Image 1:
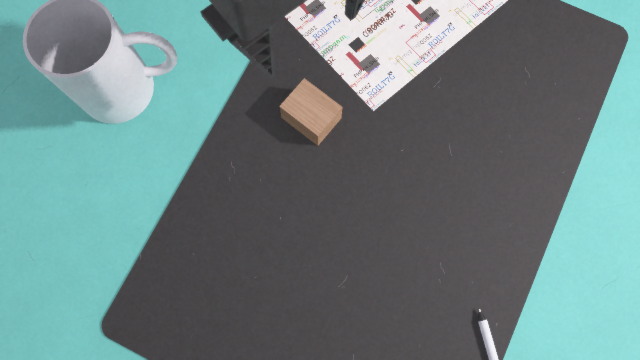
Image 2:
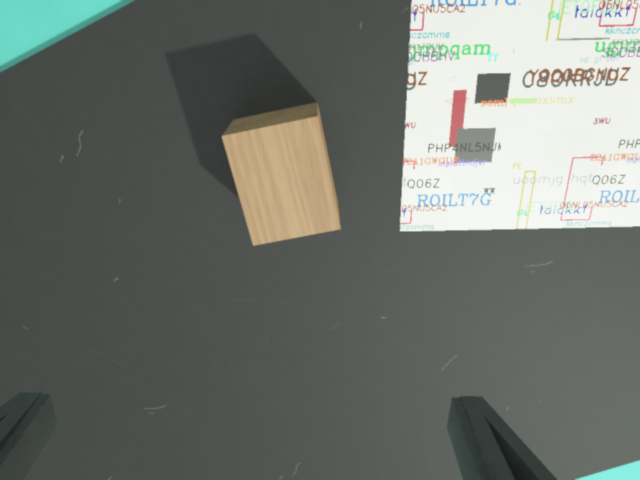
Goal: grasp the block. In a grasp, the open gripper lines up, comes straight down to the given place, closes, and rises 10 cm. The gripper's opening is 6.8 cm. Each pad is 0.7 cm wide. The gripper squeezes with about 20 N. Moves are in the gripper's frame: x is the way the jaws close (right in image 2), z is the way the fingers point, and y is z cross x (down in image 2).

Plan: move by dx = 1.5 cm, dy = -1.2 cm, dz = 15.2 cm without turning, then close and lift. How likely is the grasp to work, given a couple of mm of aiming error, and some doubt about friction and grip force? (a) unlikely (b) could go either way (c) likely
a
